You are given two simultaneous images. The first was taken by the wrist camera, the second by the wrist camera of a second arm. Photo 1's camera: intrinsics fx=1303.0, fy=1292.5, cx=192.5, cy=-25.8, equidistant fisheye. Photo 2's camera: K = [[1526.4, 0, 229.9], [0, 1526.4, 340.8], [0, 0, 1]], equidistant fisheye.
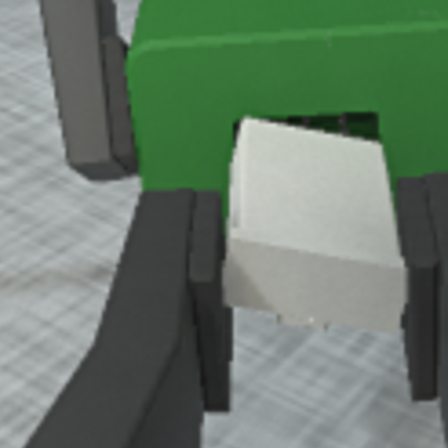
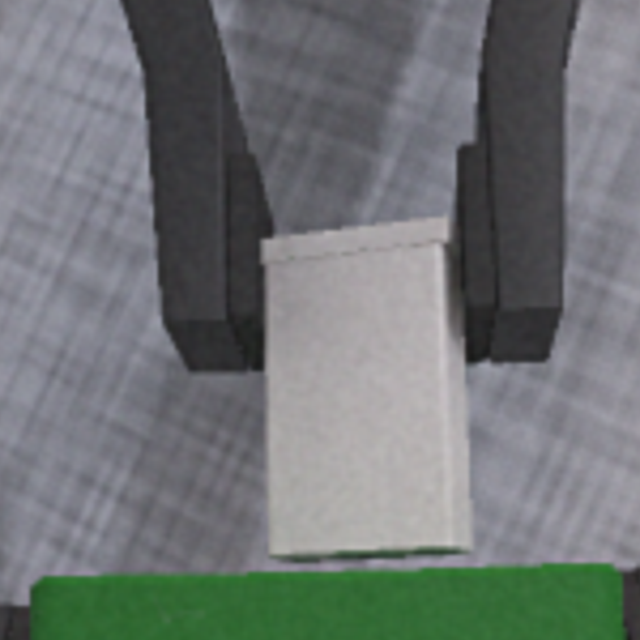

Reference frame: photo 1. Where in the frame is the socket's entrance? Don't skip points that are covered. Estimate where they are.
(307, 143)
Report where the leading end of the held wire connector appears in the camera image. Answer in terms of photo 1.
(306, 156)
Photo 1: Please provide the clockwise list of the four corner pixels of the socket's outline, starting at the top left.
(232, 120), (378, 110), (380, 166), (237, 175)
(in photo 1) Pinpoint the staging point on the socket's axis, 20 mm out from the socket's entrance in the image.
(313, 242)
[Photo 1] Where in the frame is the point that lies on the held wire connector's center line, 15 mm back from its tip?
(310, 224)
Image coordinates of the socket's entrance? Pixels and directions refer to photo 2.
(369, 588)
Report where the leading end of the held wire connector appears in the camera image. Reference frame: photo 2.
(370, 556)
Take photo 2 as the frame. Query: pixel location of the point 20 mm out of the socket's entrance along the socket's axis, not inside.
(363, 348)
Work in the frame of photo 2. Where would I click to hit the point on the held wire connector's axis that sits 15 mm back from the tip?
(365, 375)
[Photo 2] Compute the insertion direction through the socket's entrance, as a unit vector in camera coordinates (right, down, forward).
[0.00, 0.96, -0.26]
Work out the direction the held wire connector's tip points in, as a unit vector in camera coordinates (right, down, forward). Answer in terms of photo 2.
[0.01, 0.98, -0.22]
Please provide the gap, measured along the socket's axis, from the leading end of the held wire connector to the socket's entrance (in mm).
2.6 mm
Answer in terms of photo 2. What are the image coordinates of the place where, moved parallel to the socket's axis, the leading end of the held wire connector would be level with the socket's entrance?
(371, 588)
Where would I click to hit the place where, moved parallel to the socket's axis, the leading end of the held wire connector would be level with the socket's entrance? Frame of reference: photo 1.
(306, 145)
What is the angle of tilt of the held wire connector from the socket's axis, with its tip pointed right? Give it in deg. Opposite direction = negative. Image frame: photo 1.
0
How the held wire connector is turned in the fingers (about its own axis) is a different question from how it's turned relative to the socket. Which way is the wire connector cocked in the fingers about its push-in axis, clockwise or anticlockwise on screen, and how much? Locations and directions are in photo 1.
clockwise, 16°
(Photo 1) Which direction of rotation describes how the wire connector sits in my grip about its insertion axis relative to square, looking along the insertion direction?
Clockwise
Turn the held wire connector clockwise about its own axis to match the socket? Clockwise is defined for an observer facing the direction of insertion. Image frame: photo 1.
no
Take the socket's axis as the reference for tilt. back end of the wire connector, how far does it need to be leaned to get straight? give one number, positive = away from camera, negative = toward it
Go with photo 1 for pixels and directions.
+3°
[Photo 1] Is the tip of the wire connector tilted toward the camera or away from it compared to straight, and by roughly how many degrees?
Away from the camera, 3°
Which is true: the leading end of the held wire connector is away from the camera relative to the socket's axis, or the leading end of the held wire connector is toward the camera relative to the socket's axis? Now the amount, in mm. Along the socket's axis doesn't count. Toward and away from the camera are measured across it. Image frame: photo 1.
away, 0.2 mm
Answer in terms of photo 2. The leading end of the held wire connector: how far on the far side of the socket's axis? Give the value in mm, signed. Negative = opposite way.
0.2
